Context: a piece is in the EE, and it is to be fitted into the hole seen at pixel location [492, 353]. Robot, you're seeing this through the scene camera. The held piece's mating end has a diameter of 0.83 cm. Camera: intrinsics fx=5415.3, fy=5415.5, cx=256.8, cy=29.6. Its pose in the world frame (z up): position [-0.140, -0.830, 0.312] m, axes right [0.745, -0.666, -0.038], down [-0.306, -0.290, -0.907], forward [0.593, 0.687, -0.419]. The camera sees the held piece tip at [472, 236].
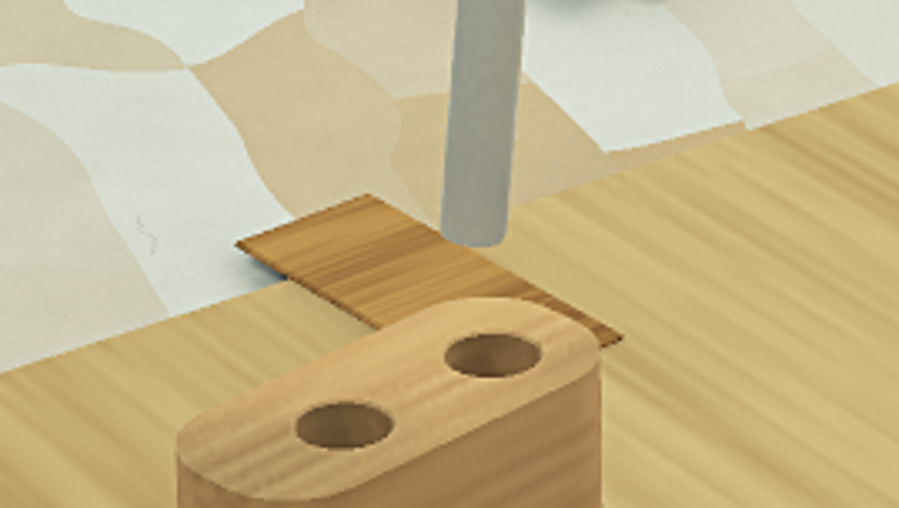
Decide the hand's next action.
Swing the piece's top 6 degrees left and 7 degrees to the near side, pivoting on its tip. Shift the piece 0.0020 m right and 0.0085 m to the far side. Then slide it straight in.

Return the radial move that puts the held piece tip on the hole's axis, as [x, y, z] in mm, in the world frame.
[7.3, 4.8, 0.0]

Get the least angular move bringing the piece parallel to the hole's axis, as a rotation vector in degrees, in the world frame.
[1, -9, 0]

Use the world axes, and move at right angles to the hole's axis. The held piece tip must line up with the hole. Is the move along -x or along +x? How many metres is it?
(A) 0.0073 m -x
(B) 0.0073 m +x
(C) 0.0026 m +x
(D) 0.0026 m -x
B

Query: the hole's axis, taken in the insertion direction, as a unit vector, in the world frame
[0.00, 0.00, -1.00]

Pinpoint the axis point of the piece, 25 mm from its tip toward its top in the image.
[488, 37]

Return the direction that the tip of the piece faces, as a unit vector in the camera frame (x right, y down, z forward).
[-0.06, 0.95, 0.30]

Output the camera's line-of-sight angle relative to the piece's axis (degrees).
70 degrees

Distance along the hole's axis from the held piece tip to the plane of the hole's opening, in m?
0.0204 m

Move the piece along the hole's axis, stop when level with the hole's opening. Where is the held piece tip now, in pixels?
[476, 387]

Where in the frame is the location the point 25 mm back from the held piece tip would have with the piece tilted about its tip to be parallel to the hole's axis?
[468, 46]

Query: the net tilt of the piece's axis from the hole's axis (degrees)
9 degrees
